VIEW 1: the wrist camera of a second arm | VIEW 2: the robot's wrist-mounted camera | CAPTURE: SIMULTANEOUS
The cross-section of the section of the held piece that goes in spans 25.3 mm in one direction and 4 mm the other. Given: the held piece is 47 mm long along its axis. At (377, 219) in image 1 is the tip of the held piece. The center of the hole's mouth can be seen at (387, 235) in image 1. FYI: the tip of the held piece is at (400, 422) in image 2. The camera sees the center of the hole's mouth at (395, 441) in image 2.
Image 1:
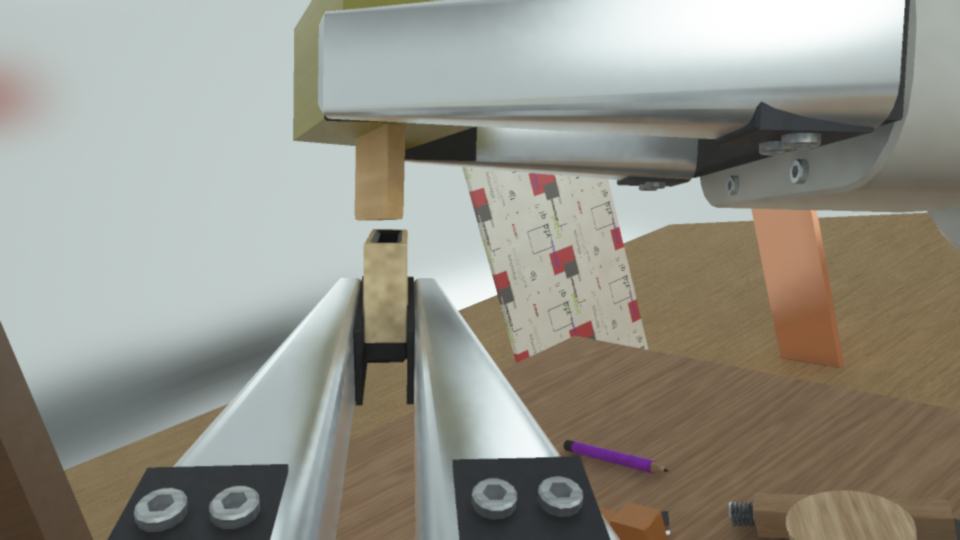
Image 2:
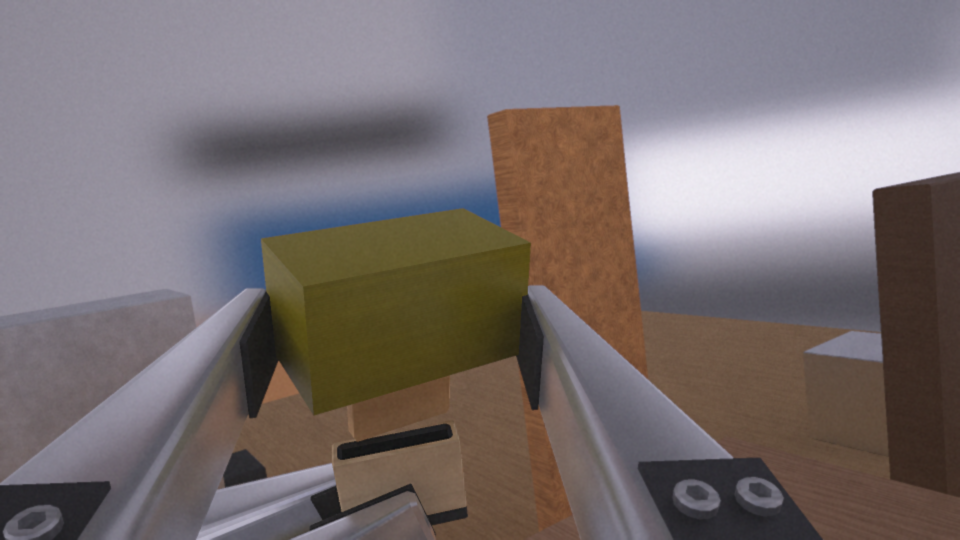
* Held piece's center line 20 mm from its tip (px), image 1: (378, 130)
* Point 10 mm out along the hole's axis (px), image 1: (387, 190)
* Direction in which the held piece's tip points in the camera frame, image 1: [-0.03, 1.00, 0.05]
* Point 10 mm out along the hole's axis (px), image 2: (389, 406)
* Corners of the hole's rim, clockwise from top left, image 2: (341, 446), (446, 425), (449, 436), (341, 457)
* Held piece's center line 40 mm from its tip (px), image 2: (397, 269)
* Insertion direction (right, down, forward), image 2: [0.08, 0.92, 0.38]
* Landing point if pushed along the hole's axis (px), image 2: (402, 433)
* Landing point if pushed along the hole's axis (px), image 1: (377, 234)
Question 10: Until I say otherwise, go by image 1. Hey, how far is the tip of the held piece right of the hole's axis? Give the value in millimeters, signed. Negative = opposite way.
-2.4
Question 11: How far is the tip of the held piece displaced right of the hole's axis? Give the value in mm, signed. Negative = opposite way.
-2.4
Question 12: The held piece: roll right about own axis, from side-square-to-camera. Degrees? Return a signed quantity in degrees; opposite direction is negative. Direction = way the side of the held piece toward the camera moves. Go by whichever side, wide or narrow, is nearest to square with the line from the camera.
17
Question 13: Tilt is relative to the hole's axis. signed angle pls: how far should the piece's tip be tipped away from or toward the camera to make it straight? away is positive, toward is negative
+6°
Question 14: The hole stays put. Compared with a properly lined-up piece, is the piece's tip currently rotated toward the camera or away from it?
The tip is rotated 6° toward the camera.
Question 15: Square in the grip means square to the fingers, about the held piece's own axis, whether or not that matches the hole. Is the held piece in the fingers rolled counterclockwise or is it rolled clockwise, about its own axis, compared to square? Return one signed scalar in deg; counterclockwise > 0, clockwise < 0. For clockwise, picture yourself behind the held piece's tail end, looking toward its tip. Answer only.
27
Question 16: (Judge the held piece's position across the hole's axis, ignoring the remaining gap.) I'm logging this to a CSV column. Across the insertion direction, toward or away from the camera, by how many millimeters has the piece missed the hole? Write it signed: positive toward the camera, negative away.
-2.1
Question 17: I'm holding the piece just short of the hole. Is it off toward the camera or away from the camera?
It's off away from the camera.
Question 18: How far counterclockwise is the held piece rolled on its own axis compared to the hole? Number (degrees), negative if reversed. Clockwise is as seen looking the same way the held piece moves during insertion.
19
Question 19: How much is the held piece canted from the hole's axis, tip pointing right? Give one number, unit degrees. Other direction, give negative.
-1
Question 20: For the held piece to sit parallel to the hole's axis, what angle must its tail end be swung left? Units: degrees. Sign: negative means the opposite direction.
1
